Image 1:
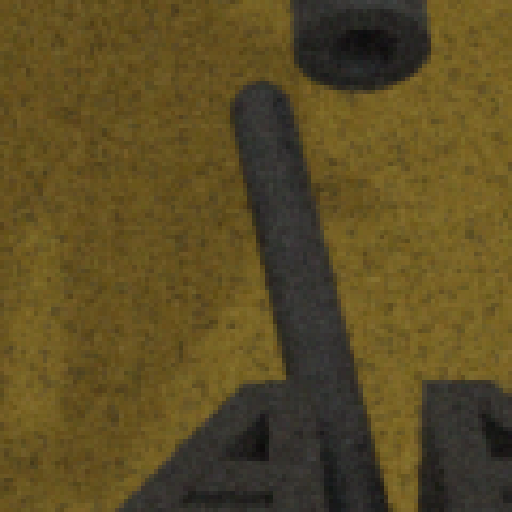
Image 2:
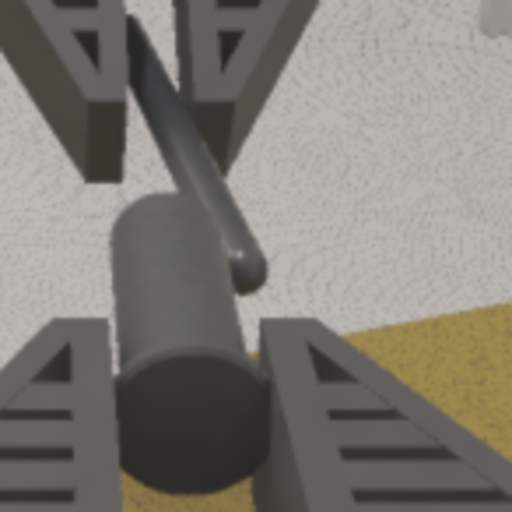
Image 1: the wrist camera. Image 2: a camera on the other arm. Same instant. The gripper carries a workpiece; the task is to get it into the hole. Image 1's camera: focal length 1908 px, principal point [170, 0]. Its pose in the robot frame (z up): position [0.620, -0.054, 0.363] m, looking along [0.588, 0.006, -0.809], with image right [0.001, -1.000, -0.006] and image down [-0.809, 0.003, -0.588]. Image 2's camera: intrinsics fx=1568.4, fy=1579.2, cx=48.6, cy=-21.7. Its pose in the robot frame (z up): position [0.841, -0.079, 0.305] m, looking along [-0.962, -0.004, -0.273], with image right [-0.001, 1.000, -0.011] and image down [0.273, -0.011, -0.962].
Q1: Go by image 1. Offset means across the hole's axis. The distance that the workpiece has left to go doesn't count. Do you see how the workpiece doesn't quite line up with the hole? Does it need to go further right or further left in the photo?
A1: It needs to go further right.
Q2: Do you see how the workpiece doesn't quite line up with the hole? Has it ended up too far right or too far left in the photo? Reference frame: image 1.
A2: It's ended up too far left.
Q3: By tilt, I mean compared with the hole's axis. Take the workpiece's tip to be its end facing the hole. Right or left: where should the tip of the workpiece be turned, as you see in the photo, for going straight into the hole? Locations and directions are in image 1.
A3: right
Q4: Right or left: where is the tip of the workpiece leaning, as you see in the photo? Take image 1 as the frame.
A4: left
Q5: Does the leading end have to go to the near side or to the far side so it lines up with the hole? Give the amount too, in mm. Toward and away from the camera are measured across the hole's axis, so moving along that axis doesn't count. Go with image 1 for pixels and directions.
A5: near side, 3.9 mm
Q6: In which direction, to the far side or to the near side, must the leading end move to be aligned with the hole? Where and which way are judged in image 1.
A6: near side
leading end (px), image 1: [256, 88]
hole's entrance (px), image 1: [362, 50]
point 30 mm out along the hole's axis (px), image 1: [389, 398]
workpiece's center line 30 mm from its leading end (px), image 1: [332, 422]
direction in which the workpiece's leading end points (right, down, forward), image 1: [-0.15, -0.74, 0.65]
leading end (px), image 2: [249, 283]
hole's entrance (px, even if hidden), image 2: [165, 242]
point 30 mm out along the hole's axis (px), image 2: [147, 111]
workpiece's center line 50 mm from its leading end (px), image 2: [143, 69]
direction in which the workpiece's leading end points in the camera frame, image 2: [0.15, 0.35, -0.92]
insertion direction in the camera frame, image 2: [0.00, 0.33, -0.94]
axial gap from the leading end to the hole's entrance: 0.2 mm
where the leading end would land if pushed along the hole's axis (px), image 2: [249, 284]
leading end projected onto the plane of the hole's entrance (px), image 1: [256, 86]
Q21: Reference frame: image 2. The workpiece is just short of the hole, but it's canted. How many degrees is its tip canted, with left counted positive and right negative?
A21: -8°
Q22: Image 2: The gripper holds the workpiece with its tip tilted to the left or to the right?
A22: The tip is tilted to the right.
